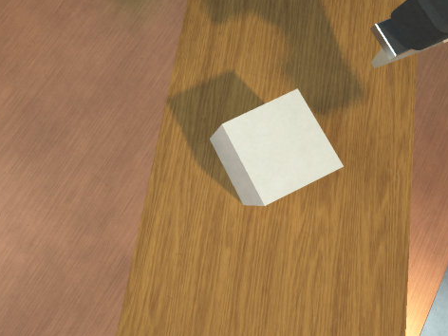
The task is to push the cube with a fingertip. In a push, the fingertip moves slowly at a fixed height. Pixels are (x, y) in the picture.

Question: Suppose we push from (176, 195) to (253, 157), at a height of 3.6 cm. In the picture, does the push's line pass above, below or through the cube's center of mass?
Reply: Through it

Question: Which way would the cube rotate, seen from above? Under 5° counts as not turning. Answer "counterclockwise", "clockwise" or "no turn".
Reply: no turn
